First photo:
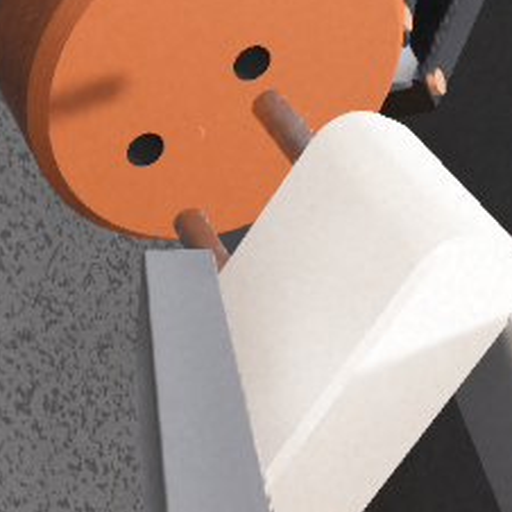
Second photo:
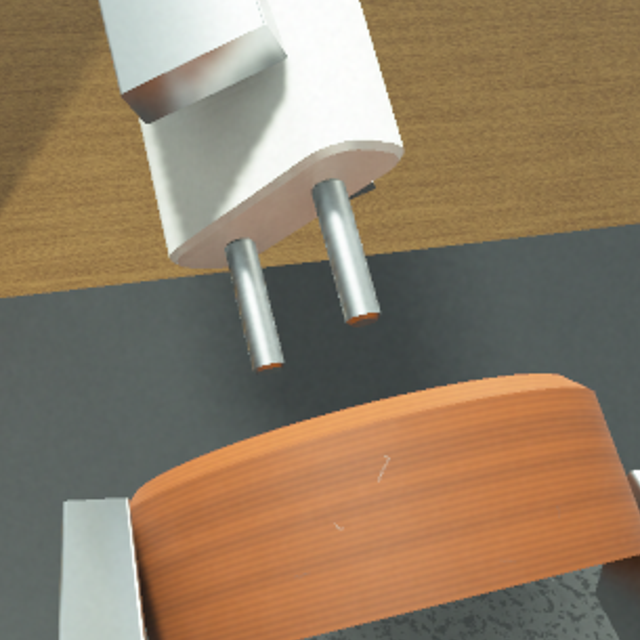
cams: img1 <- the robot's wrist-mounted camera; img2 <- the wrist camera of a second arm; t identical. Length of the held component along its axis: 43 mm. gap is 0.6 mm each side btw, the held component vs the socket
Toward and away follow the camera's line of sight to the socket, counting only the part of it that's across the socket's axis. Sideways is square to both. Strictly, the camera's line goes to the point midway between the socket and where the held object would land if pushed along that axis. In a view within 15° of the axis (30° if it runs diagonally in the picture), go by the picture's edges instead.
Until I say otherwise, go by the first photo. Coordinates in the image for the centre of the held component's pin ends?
[226, 161]

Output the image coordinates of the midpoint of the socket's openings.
[198, 106]

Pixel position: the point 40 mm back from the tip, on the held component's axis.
[375, 378]

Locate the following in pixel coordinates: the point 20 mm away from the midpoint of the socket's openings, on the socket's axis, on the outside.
[262, 192]

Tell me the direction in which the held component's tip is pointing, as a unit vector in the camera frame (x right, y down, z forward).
[-0.27, -0.43, 0.86]

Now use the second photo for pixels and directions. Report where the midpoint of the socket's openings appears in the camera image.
[334, 454]

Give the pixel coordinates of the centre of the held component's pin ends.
[315, 347]

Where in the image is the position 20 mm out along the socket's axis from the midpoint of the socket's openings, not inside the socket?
[289, 304]

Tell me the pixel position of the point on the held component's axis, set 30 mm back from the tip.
[262, 141]

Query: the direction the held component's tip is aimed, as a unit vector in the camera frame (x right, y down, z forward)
[0.18, 0.92, -0.35]

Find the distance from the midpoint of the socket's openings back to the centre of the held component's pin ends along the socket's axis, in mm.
14 mm

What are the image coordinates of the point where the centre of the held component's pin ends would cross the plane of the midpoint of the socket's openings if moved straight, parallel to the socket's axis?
[346, 453]

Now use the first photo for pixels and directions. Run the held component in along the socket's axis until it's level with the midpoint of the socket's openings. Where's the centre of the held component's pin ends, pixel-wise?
[184, 103]

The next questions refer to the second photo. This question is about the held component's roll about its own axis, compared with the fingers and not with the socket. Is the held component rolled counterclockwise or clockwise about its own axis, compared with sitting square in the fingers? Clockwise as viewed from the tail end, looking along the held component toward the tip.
Clockwise

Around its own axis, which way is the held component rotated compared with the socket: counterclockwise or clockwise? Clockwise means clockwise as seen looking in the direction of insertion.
Counterclockwise

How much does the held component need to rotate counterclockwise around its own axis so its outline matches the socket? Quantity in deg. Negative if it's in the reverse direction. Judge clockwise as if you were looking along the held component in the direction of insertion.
-22

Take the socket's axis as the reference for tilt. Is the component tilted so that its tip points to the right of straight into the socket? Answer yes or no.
no

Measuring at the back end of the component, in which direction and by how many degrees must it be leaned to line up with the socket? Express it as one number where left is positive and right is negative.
+2°

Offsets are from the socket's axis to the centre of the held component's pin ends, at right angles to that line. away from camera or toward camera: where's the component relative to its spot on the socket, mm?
away from camera, 2 mm

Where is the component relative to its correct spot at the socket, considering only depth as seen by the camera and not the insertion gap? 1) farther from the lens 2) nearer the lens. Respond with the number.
1

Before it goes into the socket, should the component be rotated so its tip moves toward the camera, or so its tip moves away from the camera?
It should be rotated so its tip moves away from the camera.

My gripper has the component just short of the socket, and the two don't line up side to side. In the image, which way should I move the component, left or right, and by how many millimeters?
Left, 1 mm

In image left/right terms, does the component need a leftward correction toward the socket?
Yes
